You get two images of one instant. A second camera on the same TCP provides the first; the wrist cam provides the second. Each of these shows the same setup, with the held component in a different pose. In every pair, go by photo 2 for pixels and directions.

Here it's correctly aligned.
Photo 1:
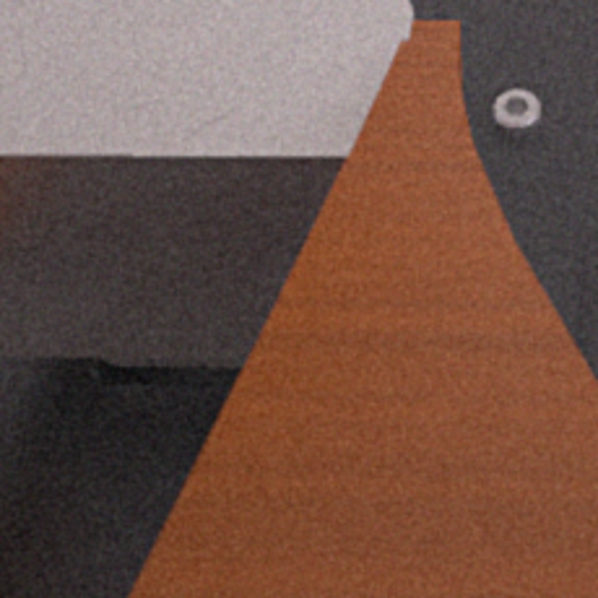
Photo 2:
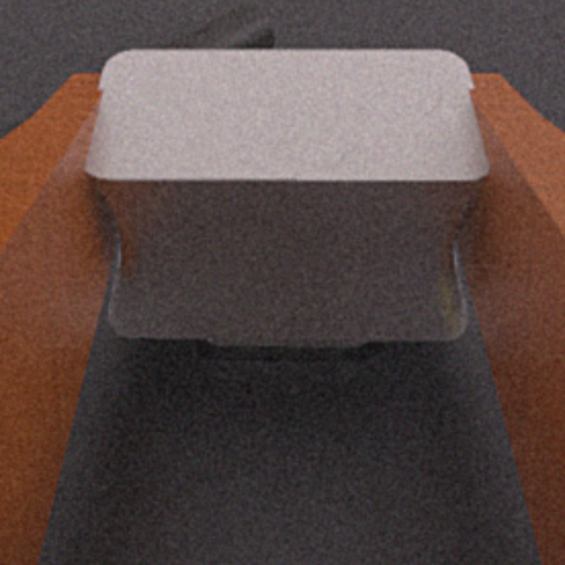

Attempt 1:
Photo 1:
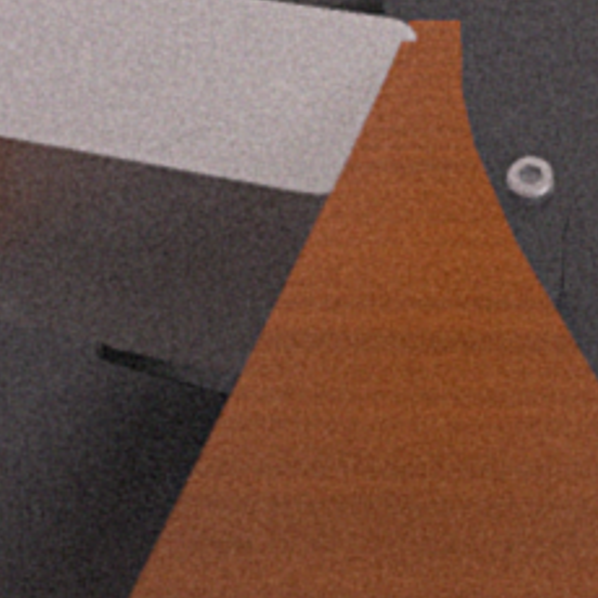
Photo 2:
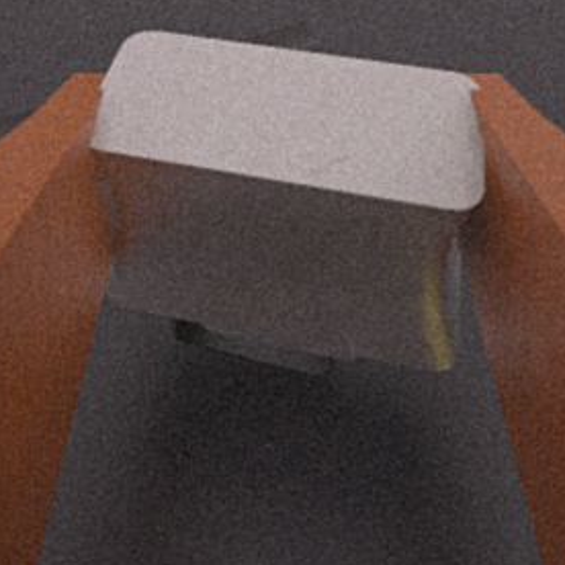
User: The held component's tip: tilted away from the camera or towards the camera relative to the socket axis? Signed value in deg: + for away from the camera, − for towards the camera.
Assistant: 0

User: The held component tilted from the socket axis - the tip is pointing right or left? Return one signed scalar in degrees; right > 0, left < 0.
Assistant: 0

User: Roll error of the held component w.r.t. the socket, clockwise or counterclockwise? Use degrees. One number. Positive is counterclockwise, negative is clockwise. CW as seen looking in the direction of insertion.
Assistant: 3

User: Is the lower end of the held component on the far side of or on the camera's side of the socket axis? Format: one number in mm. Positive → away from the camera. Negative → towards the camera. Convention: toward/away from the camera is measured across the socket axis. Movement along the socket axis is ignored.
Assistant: -4.1

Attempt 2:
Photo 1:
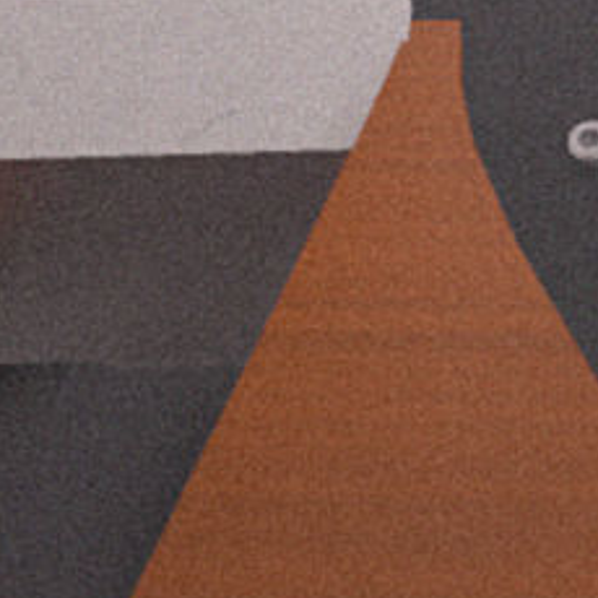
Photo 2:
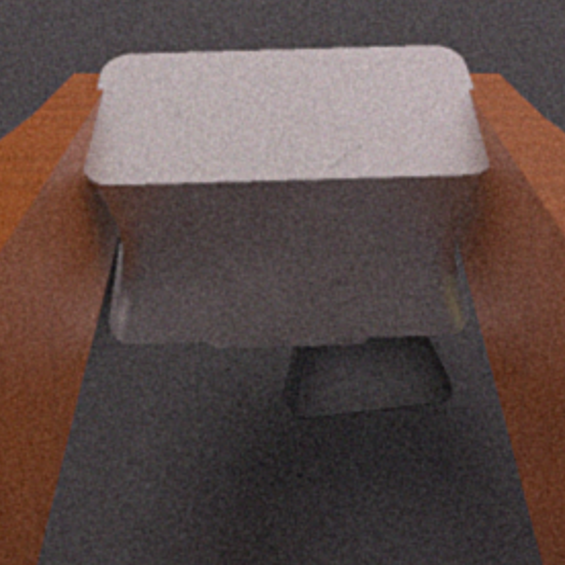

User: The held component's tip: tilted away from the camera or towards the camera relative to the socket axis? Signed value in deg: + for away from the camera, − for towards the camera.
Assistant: 0

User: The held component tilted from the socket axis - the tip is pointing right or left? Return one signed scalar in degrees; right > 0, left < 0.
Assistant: -9

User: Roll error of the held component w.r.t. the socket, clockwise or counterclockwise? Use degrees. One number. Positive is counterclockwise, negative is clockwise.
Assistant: 0

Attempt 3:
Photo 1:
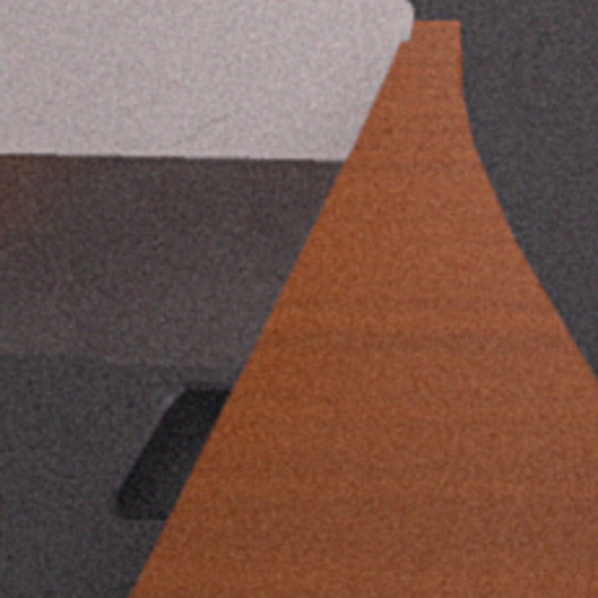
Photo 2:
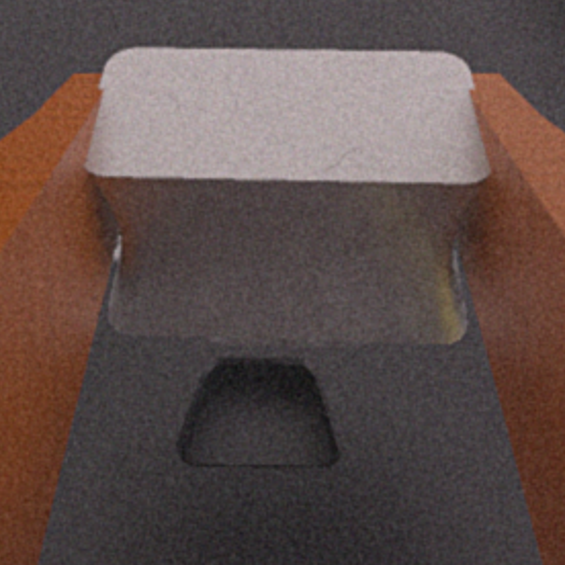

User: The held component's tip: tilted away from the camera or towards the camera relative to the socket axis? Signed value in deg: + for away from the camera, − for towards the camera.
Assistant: 0

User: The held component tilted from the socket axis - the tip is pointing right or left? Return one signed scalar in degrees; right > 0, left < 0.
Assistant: 0

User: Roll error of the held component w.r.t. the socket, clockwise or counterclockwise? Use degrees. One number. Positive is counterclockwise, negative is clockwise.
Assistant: -1

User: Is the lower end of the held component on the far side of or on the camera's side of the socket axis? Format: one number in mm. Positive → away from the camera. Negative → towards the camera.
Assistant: -0.7
